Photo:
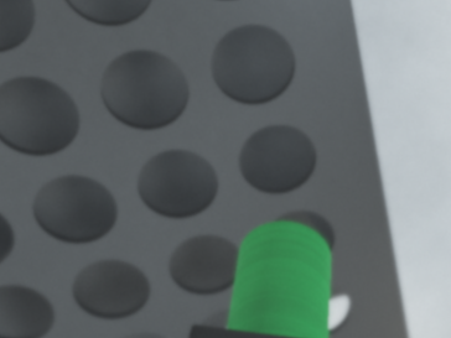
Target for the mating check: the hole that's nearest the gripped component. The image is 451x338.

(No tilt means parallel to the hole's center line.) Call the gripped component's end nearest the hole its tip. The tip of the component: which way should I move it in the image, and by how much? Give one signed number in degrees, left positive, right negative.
13°
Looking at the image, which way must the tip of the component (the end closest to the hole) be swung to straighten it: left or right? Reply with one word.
left
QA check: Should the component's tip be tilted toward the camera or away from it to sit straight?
The tip should be tilted 2° away from the camera.
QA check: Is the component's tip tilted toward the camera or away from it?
The tip is tilted 2° toward the camera.
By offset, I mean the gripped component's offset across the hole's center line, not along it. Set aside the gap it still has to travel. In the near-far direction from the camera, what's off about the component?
It's too far from the camera.
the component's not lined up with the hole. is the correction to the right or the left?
to the right
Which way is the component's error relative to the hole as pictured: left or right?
Left
